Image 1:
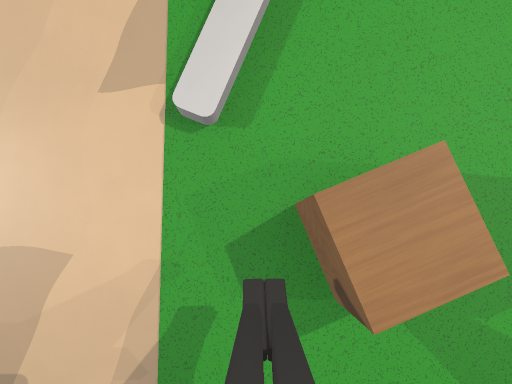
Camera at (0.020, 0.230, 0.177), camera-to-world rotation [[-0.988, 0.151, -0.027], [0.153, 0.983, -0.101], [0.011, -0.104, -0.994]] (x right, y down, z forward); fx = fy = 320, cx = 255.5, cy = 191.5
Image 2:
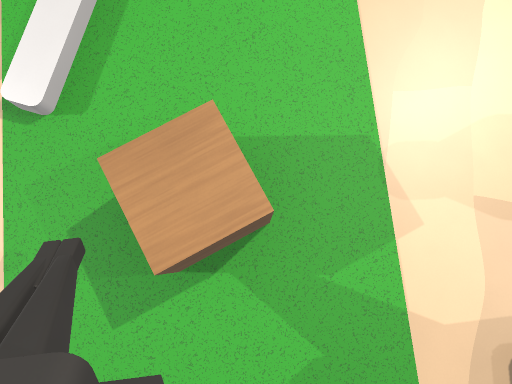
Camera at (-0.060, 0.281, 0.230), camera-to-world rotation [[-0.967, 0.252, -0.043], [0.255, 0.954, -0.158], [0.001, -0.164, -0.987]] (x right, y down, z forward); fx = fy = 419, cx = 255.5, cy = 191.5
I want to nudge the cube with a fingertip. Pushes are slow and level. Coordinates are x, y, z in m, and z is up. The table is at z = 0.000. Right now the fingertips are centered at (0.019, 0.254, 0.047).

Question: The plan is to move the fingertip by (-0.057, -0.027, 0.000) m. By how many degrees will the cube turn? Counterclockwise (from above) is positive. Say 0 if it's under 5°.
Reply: -24
